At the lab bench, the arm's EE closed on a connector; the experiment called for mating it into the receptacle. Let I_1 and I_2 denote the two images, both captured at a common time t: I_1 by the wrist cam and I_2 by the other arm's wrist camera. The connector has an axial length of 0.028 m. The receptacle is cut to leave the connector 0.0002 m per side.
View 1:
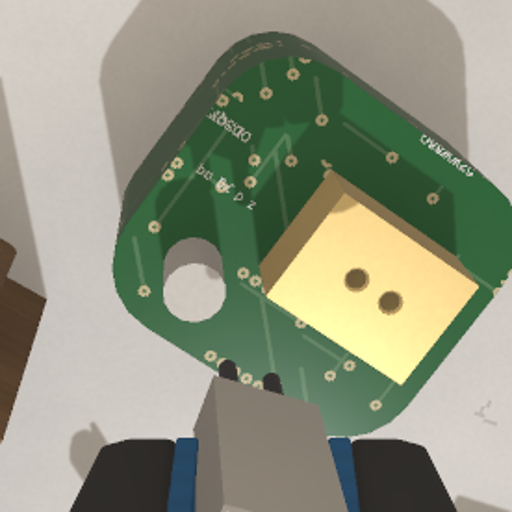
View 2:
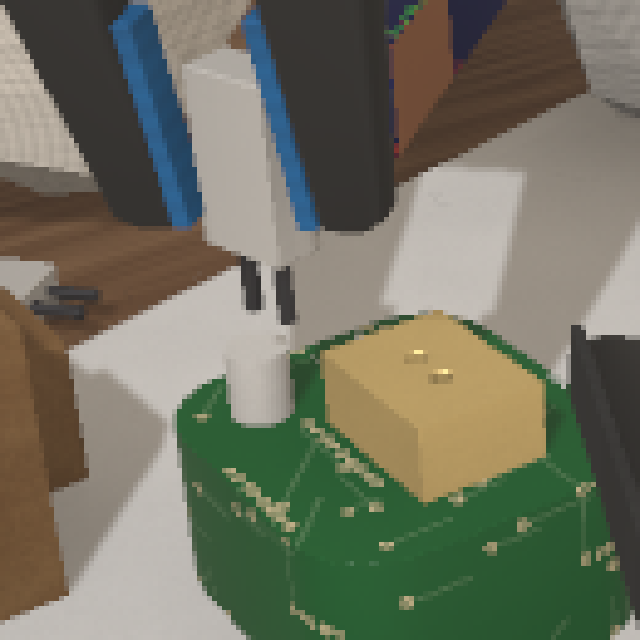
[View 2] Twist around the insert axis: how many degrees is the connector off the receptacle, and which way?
16°, counterclockwise
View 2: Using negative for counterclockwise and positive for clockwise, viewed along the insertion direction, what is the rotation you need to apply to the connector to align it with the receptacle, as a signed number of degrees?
+16°
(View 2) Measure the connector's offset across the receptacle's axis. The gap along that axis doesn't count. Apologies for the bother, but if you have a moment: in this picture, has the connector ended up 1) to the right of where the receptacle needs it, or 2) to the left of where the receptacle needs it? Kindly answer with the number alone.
2
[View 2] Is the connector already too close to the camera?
No
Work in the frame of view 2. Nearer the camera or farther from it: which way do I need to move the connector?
Nearer the camera.
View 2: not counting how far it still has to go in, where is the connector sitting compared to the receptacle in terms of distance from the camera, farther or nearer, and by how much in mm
farther, 1.6 mm
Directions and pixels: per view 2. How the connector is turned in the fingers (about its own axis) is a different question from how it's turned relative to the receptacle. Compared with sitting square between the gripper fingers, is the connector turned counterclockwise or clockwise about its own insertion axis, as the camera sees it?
Clockwise
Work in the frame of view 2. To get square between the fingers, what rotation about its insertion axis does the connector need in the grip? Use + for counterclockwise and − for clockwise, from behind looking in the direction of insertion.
20°
